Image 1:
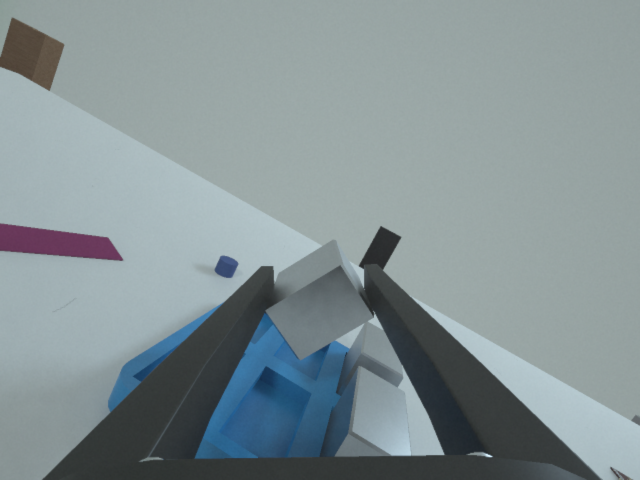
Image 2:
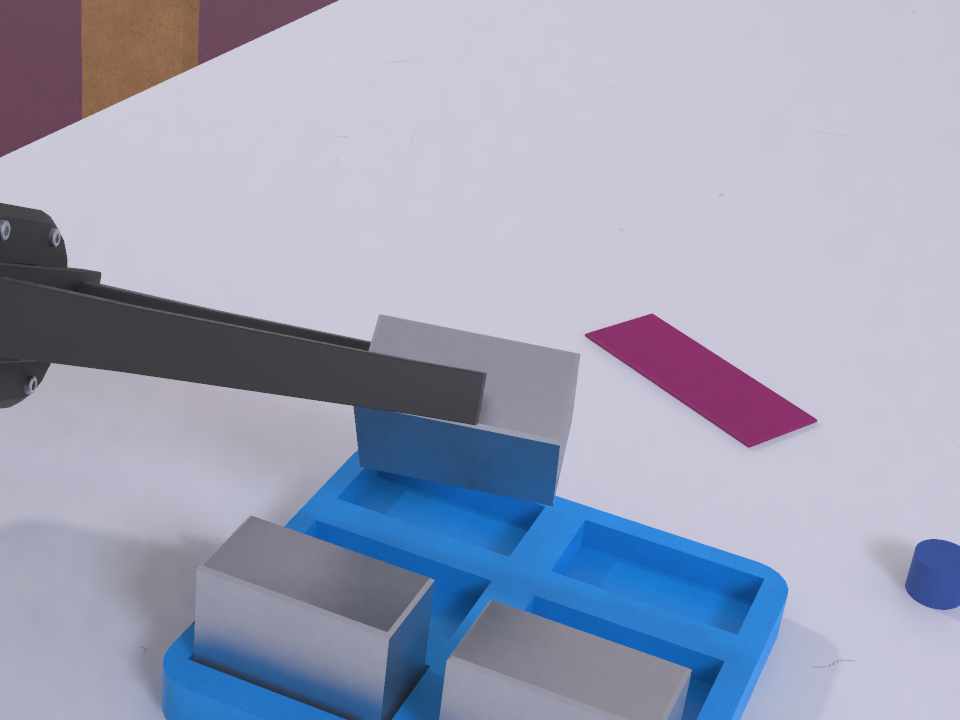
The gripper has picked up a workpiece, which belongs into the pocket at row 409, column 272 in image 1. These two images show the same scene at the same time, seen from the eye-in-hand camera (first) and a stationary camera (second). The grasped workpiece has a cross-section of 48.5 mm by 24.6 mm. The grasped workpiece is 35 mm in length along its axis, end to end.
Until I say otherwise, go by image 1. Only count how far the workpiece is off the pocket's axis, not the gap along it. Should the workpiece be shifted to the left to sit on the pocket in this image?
No
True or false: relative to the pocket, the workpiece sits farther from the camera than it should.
True
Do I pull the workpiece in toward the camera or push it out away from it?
Pull it in toward the camera, 14.0 mm.
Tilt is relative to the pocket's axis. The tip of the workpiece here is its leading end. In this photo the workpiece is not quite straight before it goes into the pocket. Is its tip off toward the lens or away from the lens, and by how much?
Toward the lens, 6°
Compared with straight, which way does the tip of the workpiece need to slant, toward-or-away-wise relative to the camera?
Away from the camera
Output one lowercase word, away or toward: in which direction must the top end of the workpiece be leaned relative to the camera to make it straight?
toward
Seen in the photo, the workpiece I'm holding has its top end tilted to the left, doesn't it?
No
